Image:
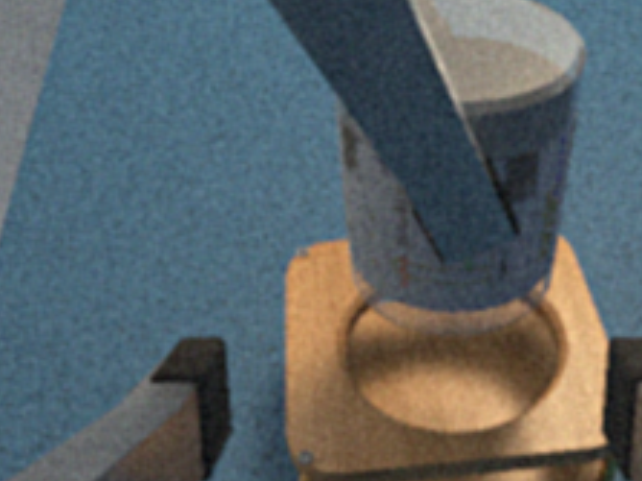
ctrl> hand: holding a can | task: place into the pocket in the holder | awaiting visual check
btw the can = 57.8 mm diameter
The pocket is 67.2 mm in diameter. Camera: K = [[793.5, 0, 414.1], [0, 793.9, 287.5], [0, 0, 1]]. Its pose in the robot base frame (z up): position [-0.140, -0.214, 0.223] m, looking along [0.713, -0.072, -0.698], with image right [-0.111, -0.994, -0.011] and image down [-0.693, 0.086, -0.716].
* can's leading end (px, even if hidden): (451, 266)
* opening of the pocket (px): (451, 337)
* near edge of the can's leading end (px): (449, 335)
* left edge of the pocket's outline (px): (343, 334)
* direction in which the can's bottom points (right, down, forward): [0.01, 0.72, 0.70]
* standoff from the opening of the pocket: 27 mm
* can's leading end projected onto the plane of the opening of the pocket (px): (449, 329)
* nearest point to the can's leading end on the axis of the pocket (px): (453, 274)
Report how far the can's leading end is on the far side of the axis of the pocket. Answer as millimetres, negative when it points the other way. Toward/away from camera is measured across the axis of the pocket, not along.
3
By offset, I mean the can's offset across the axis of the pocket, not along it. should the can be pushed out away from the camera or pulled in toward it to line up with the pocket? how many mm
pulled in toward the camera, 3 mm
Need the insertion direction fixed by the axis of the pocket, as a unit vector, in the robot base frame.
[0.00, 0.00, -1.00]
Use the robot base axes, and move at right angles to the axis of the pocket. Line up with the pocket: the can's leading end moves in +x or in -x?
-x
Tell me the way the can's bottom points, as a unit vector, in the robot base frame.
[0.00, 0.00, -1.00]
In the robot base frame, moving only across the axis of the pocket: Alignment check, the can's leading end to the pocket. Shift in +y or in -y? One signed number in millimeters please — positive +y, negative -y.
0
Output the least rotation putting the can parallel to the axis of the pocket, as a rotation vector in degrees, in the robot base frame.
[0, 0, 0]
